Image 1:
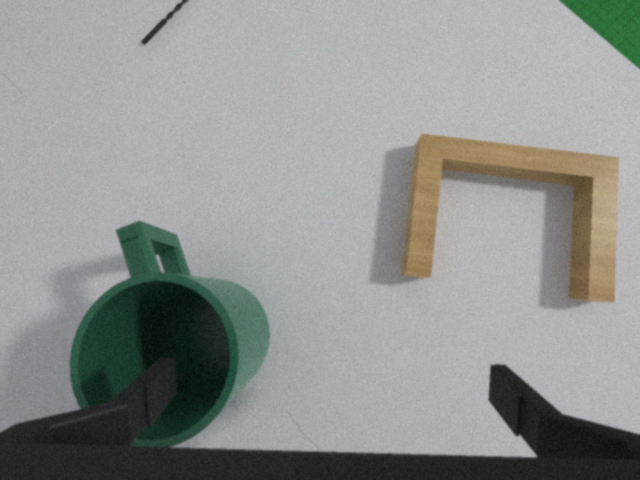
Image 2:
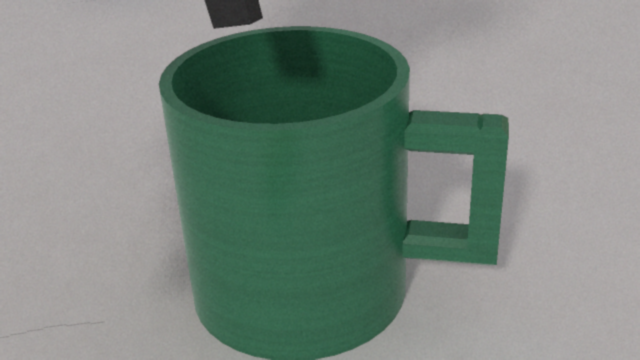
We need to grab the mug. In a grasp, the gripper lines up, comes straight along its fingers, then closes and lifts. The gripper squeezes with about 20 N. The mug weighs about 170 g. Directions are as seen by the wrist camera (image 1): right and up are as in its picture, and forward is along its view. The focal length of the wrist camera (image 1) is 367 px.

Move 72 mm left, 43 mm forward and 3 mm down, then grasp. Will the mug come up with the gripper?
Yes.
